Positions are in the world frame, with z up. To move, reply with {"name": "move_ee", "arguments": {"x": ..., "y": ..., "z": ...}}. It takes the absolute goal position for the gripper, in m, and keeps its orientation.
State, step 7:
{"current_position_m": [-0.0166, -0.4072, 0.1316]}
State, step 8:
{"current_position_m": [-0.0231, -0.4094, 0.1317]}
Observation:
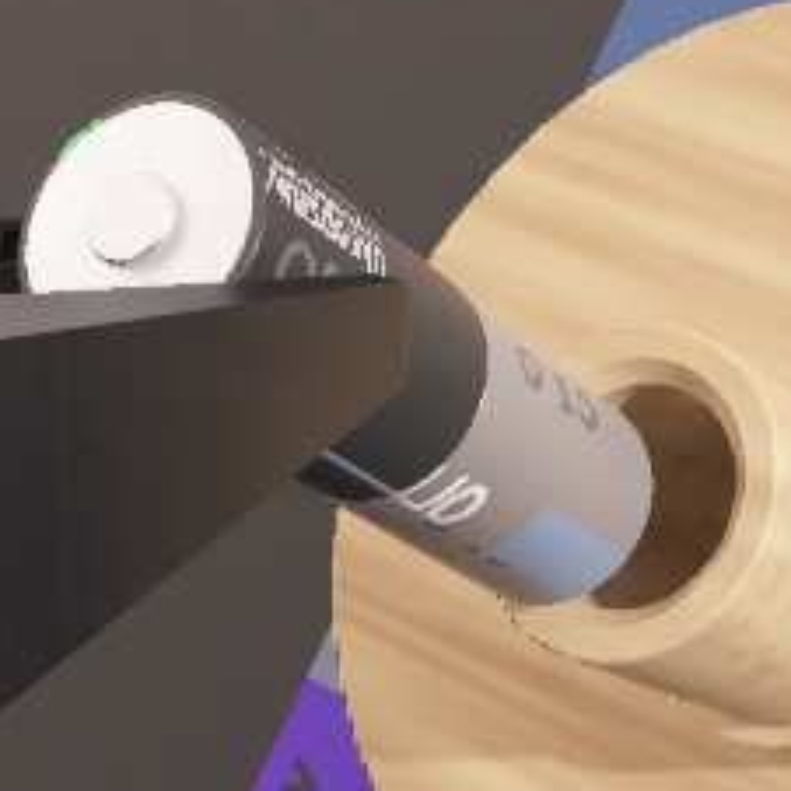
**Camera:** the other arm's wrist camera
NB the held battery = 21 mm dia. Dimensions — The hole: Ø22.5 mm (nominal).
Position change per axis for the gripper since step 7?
[-0.0065, -0.0022, 0.0001]
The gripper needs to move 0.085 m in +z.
{"name": "move_ee", "arguments": {"x": -0.0231, "y": -0.4094, "z": 0.2167}}
